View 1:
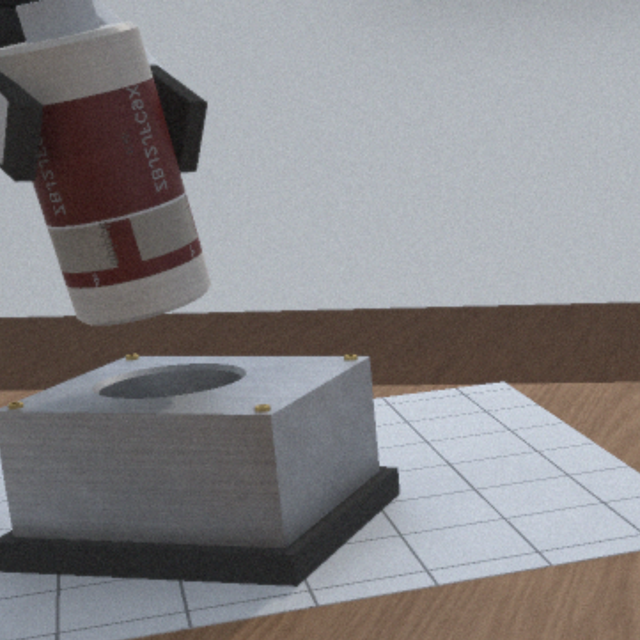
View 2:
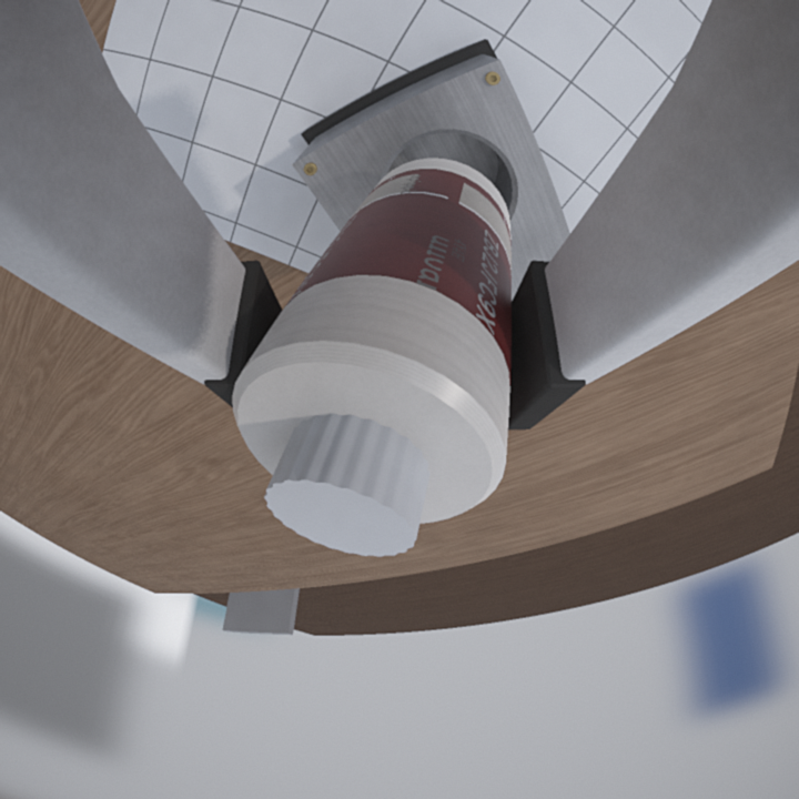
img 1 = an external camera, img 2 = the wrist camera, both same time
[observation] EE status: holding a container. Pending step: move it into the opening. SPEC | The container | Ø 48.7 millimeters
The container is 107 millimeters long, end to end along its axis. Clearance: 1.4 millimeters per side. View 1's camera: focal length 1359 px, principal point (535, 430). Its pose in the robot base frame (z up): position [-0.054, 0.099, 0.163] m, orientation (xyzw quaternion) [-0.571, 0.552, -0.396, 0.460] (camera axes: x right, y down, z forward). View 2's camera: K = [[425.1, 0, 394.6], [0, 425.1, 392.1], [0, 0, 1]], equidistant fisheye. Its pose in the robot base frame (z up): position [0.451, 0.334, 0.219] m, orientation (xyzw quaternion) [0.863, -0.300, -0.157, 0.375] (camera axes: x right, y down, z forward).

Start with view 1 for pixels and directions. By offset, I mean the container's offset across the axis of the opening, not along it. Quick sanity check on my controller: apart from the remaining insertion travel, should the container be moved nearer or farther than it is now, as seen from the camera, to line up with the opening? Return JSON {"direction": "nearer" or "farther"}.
{"direction": "farther"}

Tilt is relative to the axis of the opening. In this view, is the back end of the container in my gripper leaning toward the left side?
Yes

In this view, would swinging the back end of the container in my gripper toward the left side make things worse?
Yes

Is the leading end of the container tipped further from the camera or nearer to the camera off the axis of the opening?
further

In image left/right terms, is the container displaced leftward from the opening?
Yes
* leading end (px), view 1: (146, 304)
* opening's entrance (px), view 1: (170, 380)
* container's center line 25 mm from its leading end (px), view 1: (125, 237)
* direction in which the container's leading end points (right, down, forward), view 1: [0.19, 0.91, 0.36]
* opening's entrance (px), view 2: (449, 195)
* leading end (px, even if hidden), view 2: (437, 225)
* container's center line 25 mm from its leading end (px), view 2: (426, 259)
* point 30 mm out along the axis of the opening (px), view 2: (454, 227)
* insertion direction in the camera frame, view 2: [0.05, -0.74, 0.67]
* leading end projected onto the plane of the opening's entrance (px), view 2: (434, 194)
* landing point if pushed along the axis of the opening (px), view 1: (156, 383)

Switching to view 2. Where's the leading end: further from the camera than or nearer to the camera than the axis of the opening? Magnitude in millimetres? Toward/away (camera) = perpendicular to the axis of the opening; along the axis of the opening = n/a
1 mm nearer

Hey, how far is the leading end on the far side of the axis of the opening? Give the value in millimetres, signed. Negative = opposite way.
-1

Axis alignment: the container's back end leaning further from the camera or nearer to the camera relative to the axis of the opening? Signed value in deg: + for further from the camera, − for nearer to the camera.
-3
